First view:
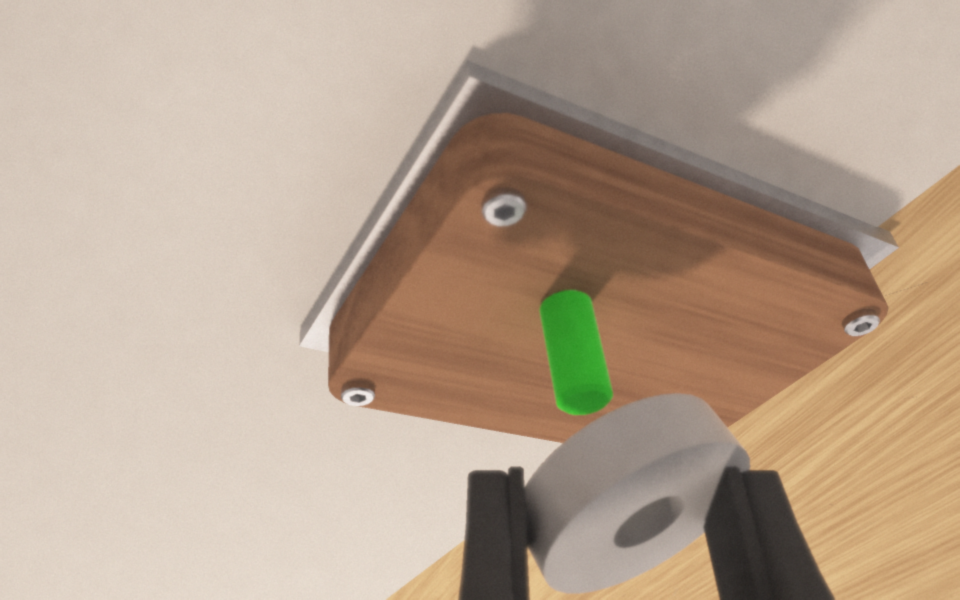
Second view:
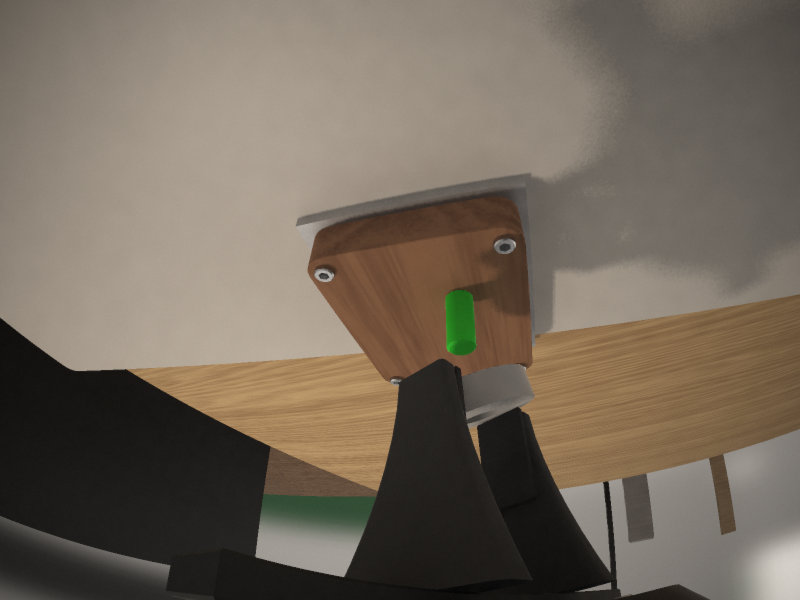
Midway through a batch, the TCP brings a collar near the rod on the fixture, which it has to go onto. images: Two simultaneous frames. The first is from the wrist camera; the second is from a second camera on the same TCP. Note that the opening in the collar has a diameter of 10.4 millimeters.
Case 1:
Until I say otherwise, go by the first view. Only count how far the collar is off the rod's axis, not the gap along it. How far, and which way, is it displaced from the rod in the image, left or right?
2 mm right
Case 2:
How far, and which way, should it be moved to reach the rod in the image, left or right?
2 mm left
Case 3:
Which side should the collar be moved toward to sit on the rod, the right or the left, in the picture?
left
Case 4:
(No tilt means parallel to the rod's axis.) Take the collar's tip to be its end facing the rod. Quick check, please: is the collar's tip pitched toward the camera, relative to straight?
No
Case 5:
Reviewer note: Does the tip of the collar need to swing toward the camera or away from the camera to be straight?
The tip needs to swing 3° toward the camera.
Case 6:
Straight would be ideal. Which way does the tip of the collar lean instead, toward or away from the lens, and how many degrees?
Away from the lens, 3°
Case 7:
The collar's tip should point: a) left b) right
b
